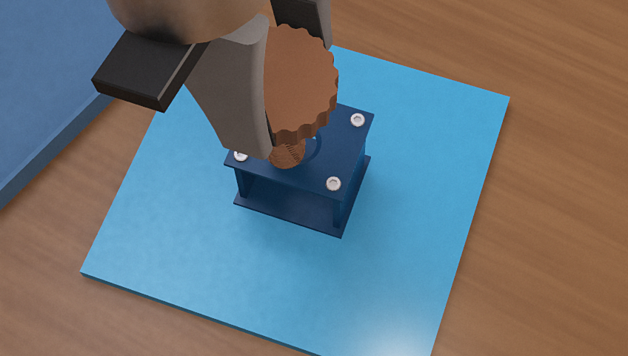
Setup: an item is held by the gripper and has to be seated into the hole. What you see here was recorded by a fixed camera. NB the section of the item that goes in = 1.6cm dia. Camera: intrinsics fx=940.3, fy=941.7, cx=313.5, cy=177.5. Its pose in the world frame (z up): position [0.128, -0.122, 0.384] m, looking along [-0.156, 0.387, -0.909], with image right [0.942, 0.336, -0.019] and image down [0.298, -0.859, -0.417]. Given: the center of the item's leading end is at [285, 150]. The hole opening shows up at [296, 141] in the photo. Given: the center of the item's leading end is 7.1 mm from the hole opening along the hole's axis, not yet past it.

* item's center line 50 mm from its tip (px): [281, 100]
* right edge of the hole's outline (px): [316, 140]
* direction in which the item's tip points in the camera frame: [0.00, 0.31, 0.95]
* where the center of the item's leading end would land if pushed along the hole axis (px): [285, 158]
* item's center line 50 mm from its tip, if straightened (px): [278, 86]
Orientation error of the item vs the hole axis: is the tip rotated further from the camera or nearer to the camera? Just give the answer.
further
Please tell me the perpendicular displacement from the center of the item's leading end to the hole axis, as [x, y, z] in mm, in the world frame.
[1.4, 8.4, 0.0]
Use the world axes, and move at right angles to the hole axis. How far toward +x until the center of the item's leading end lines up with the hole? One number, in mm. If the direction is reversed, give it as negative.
+1.4
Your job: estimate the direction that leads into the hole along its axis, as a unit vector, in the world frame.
[0.00, 0.00, -1.00]
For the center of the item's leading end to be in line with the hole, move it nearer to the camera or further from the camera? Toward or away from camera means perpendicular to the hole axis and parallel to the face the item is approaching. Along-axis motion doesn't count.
further
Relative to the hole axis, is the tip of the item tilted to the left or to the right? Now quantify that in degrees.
left, 1 deg
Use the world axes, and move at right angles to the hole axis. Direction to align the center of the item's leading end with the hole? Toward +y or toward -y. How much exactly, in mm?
+y, 8.4 mm
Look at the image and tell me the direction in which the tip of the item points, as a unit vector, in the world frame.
[-0.06, 0.10, -0.99]
